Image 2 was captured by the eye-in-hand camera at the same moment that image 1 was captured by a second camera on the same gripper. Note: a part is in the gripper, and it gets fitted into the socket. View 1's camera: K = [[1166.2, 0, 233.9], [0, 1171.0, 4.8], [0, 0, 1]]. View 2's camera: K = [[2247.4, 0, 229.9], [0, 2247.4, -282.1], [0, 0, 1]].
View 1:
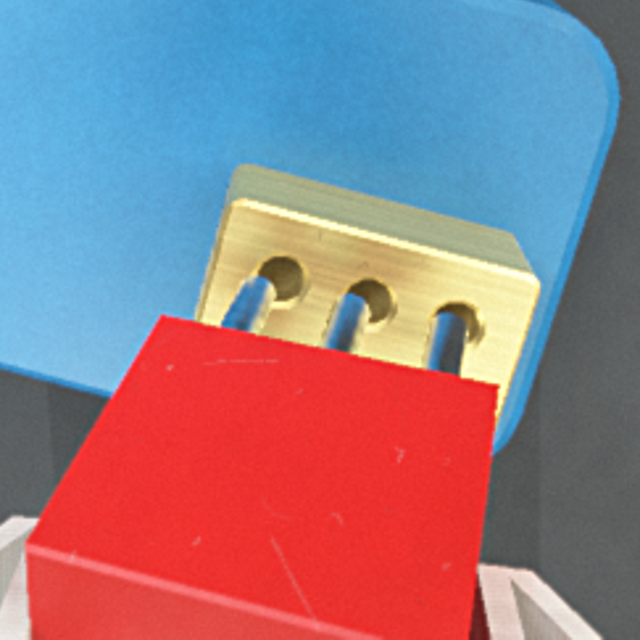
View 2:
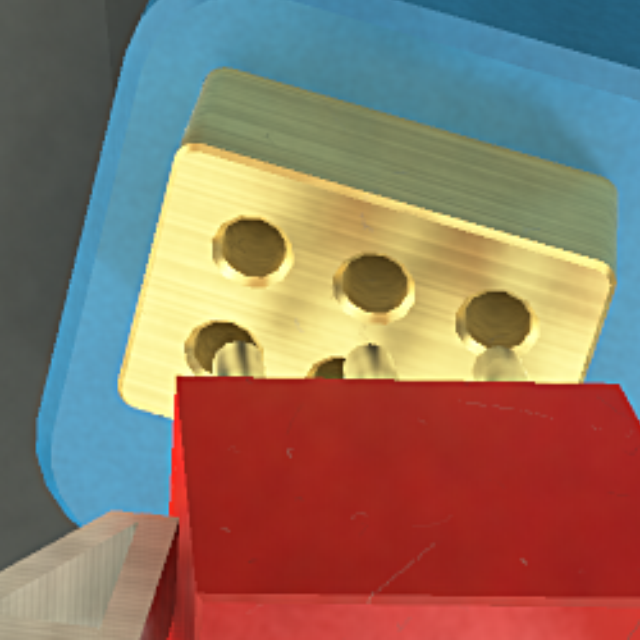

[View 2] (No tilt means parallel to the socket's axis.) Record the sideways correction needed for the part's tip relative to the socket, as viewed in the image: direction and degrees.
Right, 12°
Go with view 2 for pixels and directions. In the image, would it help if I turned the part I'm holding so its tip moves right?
Yes
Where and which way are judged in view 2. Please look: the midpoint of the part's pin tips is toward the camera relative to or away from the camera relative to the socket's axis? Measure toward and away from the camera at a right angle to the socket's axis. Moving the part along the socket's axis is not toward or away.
Away
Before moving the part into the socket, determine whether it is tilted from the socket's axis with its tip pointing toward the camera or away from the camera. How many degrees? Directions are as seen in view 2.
Away, 12°
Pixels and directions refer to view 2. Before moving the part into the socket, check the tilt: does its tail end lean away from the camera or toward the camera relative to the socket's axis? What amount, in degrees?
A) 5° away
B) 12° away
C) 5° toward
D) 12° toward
D
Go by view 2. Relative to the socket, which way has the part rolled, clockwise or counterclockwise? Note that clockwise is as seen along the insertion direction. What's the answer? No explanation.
Counterclockwise
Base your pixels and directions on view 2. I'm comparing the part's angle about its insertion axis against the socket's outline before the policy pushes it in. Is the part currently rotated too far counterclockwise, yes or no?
Yes.
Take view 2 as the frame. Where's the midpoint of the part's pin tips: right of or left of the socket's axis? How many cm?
Right, 0.14 cm
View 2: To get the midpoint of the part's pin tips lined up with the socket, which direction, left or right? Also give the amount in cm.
Left, 0.14 cm
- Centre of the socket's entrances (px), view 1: (356, 345)
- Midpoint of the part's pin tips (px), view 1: (347, 351)
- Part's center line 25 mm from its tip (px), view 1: (272, 583)
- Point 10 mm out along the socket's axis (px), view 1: (362, 401)
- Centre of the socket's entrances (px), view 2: (358, 340)
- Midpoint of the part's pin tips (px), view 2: (364, 429)
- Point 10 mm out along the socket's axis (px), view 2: (339, 436)
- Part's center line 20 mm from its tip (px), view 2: (411, 602)
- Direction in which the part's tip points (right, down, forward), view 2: [-0.07, -0.14, 0.99]
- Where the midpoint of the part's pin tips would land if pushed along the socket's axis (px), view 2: (375, 373)
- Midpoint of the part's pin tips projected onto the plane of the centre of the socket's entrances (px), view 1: (344, 320)
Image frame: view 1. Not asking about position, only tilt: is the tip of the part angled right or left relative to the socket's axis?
Right
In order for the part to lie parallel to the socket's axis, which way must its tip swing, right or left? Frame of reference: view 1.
Left
